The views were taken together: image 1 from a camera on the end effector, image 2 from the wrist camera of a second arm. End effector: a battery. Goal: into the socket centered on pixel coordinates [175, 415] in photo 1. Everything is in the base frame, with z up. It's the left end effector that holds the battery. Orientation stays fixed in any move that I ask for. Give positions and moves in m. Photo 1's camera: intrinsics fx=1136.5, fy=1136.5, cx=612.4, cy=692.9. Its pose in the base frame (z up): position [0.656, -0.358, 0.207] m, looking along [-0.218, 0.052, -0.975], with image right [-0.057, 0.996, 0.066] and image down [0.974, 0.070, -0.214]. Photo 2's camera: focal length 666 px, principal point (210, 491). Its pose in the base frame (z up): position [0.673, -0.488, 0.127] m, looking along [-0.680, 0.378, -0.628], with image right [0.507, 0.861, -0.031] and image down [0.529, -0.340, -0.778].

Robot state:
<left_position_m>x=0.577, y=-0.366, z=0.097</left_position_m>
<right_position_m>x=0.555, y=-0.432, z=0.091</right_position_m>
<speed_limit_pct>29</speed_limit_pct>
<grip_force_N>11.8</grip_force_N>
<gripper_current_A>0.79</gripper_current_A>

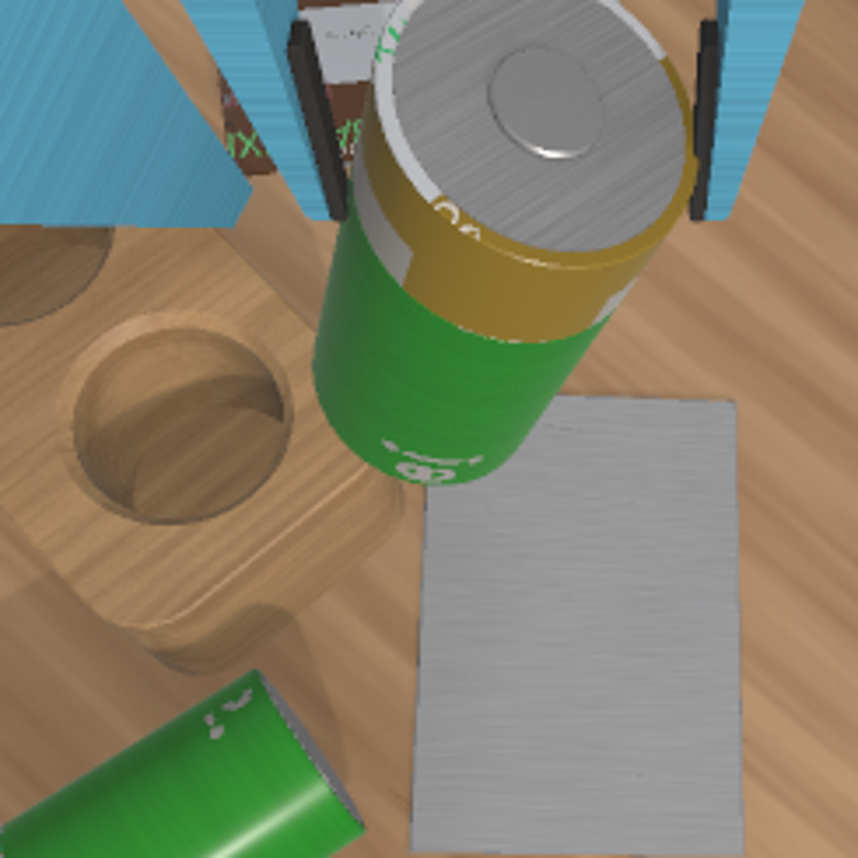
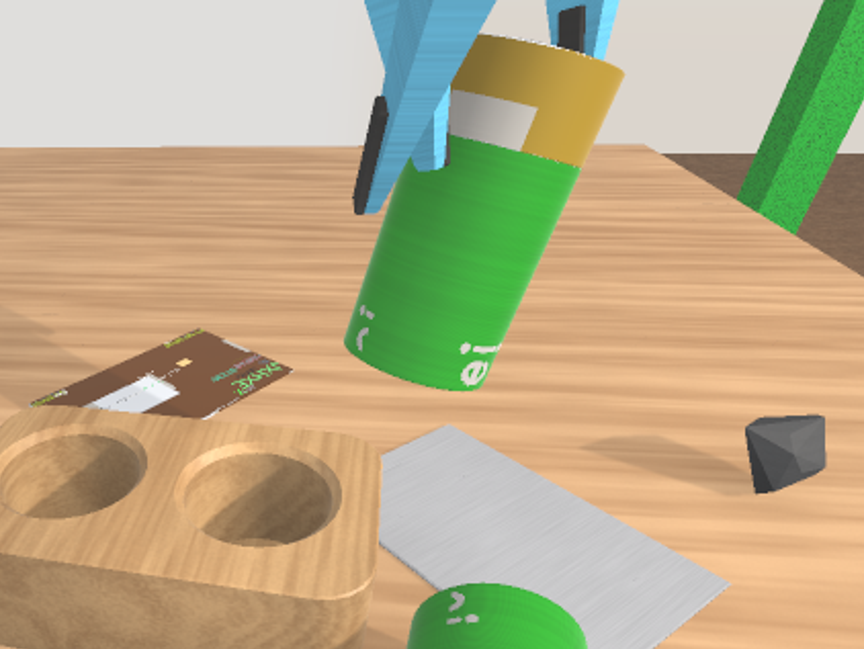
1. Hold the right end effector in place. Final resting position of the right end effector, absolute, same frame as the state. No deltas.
x=0.555, y=-0.432, z=0.091

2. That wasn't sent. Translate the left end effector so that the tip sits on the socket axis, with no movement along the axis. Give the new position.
x=0.577, y=-0.408, z=0.097
